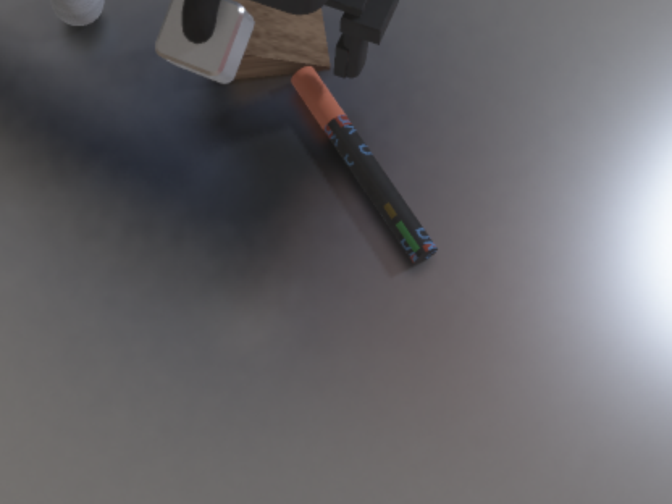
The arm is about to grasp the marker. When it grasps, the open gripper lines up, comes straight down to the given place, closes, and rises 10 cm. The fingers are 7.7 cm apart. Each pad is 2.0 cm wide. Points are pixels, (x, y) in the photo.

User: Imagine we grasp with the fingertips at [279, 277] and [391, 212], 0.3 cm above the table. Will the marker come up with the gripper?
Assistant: No.
